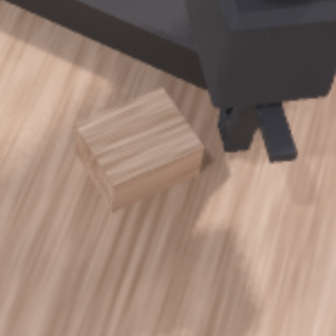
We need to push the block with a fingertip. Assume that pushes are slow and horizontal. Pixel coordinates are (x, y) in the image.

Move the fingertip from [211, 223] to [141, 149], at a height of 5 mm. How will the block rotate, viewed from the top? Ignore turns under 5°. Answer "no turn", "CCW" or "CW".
CCW
